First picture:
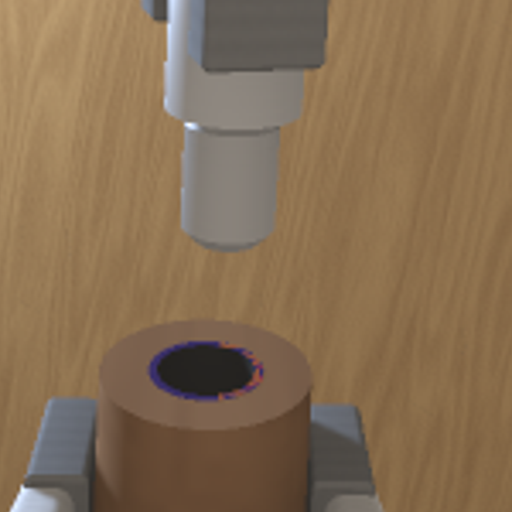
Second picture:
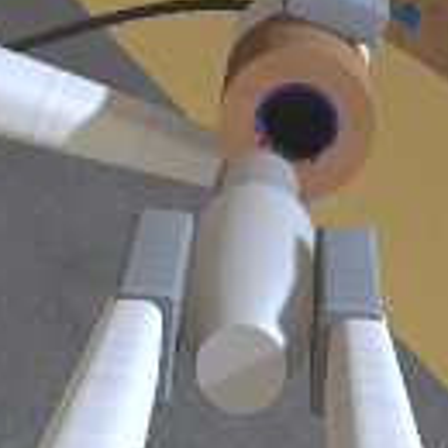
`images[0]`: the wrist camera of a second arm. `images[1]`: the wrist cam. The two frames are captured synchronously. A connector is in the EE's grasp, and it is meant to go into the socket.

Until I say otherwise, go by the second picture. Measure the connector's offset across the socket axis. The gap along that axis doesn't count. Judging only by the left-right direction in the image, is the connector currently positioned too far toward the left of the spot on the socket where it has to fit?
Yes
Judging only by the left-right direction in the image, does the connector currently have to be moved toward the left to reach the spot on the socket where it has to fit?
No
